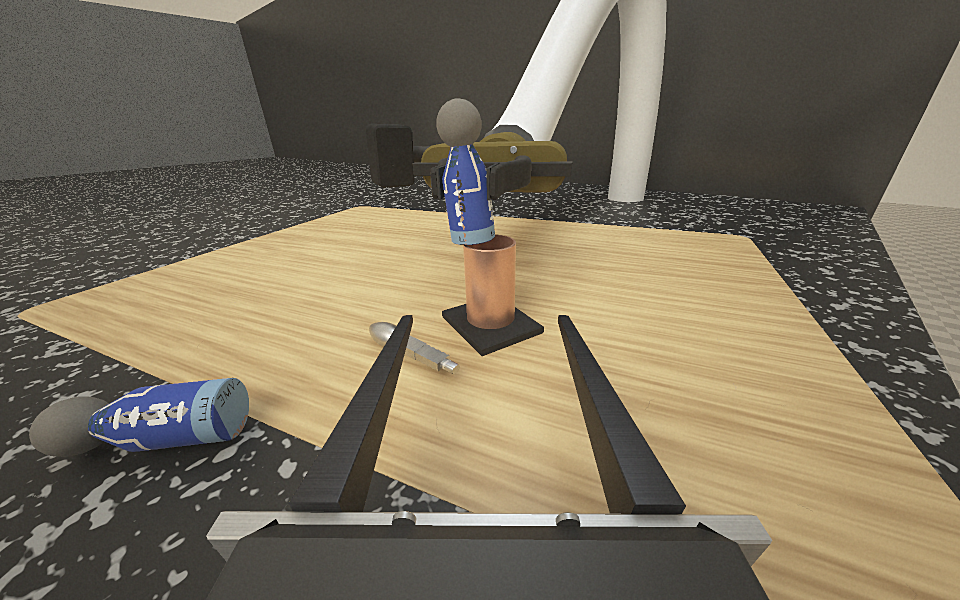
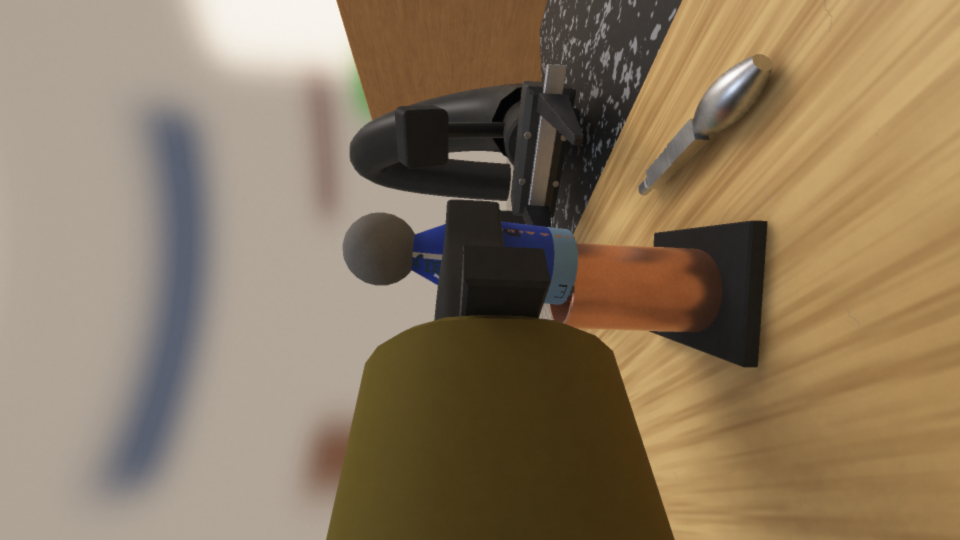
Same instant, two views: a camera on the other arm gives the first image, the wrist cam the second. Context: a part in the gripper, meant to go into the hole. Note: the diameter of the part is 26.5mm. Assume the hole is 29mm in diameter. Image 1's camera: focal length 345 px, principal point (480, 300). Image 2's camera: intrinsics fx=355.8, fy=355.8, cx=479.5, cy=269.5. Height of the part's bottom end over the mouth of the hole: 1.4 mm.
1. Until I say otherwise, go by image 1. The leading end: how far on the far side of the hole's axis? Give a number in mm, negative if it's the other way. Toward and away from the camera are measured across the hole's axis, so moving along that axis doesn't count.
2.8

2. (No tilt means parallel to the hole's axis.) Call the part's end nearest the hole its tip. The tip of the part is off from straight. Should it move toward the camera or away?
away

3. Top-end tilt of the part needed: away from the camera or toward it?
The top end needs tilting 2° toward the camera.

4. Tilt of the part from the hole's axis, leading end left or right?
right
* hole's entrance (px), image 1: (489, 241)
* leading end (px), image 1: (473, 238)
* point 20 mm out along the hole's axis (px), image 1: (488, 208)
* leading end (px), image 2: (562, 267)
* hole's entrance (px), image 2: (559, 285)
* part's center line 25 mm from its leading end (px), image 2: (492, 260)
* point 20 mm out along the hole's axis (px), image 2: (506, 283)
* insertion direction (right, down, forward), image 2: [1.00, 0.04, 0.07]
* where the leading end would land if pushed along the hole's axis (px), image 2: (566, 267)
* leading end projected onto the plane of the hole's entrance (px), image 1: (473, 241)
